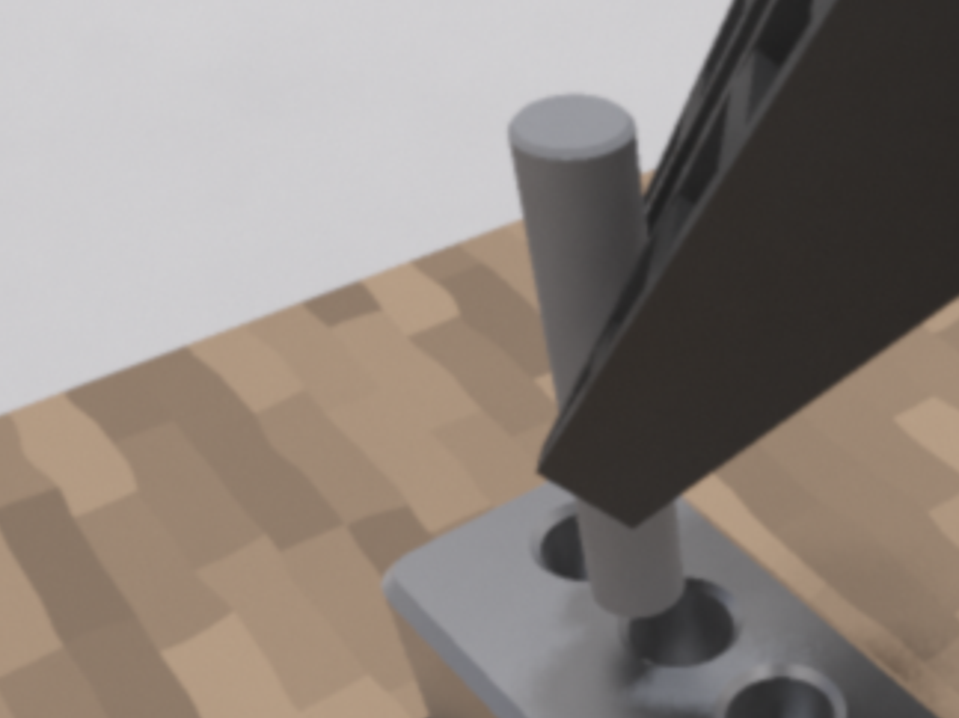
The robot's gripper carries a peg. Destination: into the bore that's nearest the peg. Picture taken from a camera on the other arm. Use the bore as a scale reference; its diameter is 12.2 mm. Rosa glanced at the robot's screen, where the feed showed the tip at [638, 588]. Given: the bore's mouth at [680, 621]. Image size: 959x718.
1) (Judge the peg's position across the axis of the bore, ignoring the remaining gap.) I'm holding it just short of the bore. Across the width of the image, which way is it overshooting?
To the left.

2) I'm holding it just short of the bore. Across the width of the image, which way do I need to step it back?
To the right.

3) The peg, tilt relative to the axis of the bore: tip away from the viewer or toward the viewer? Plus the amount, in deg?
toward, 2°

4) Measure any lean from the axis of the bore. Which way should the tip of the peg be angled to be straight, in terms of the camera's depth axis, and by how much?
Away from the camera, 2°

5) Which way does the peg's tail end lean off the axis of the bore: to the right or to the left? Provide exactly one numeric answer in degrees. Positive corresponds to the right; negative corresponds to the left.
0

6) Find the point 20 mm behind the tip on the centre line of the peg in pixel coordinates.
[616, 436]

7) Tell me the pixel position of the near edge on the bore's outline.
[686, 660]

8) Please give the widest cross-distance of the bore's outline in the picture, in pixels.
107 px

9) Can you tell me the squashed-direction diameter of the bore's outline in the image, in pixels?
77 px

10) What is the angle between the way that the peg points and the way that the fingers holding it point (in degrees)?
36°

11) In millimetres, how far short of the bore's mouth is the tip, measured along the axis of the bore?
6.1 mm

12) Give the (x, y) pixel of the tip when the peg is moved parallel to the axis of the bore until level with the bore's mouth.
[644, 627]
